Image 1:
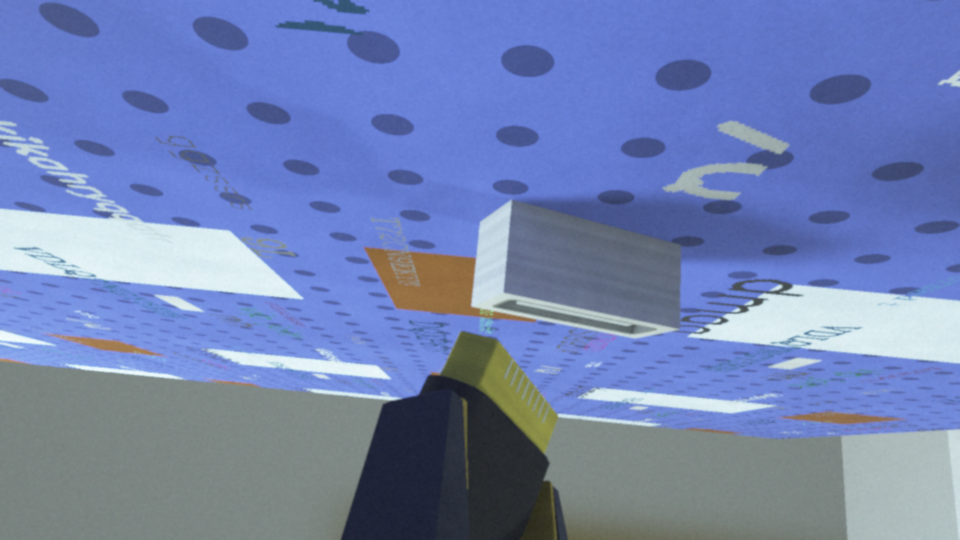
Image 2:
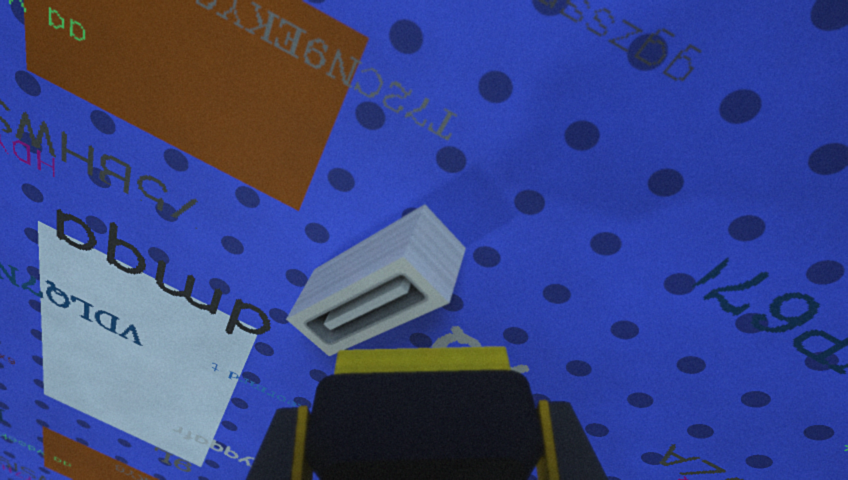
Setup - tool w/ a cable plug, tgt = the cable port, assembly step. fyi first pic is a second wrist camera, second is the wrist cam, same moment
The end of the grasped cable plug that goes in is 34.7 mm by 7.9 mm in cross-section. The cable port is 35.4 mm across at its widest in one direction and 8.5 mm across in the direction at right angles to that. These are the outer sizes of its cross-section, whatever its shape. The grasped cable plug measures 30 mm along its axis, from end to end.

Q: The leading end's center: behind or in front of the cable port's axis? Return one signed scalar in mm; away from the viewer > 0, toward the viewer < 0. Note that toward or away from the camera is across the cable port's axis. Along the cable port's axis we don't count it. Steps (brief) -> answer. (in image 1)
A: Image 1: leading end at [514, 376], cable port at [576, 318]
Image 2: leading end at [422, 362], cable port at [362, 311]
Let g be the gap along the axis, d the offset away from image 1's camera, and s the offset to the right in image 1
s ≈ -11.5 mm
In image 1 it looks 11.6 mm out along the axis: 0.98 g + 0.22 d + 0.01 s = 11.6
In image 2 it looks 15.7 mm across the axis (right is positive): -1.0 d + 0.01 s = 15.7
Solving: g = 15.5 mm, d = -15.8 mm
=> -15.8
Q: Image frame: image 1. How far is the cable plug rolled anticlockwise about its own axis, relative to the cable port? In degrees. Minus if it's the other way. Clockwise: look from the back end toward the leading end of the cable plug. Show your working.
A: Across its leading end, its midline runs from [496, 371] to [532, 381]
Matched to the cable port, that would run from [504, 378] to [524, 375]
So it's rolled about 39° clockwise
=> -39
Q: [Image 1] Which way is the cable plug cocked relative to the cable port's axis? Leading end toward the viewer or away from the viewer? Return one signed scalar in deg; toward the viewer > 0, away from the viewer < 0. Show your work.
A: If it were straight, the cable plug would be seen about 83° from end-on
It's seen about 74° from end-on
Its back end leans 83 - 74 = 9° toward the viewer, so its leading end points away from the viewer
=> -9
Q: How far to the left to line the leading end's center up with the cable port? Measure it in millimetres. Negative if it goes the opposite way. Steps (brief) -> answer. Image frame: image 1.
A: Leading end at [514, 376], cable port at [576, 318]
Gap along the axis ≈ 15.6 mm
Pushed straight in, it lands at [520, 295]
Its miss has a component of 56.8 px to the left
Scale that way ≈ 4.95 px/mm
Offset = 56.8 / 4.95 = 11.5 mm
=> -11.5
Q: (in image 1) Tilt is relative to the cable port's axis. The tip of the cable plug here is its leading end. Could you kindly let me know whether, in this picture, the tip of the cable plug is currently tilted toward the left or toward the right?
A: The tip is tilted toward the right.
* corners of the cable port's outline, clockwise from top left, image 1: [493, 306], [511, 299], [656, 329], [632, 334]
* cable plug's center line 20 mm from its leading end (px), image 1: [471, 480]
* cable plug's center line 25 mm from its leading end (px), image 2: [424, 456]
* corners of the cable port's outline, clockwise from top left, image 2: [304, 323], [402, 273], [427, 298], [328, 344]
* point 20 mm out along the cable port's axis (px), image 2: [332, 378]
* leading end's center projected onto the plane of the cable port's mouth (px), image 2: [438, 309]
